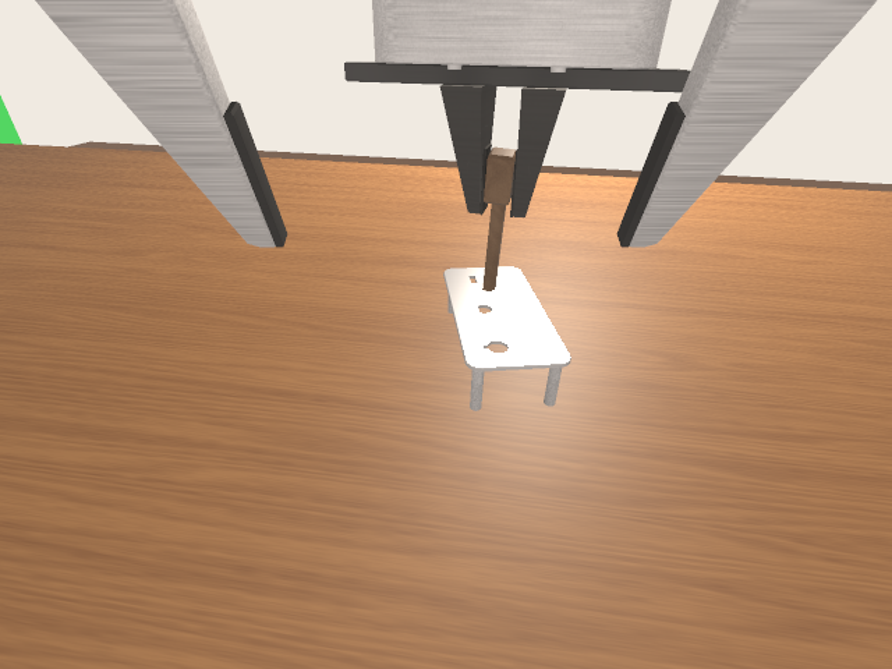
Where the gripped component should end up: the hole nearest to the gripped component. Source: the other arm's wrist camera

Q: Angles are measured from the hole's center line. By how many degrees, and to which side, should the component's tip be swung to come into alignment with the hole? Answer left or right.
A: 2 degrees, right
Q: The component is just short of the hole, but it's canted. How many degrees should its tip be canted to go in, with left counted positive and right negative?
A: -2°
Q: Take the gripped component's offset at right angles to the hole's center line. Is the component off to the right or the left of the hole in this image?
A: The right
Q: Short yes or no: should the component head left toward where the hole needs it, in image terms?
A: Yes
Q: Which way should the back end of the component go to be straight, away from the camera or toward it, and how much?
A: Away from the camera, 8 degrees.
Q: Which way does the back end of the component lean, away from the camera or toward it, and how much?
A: Toward the camera, 8 degrees.
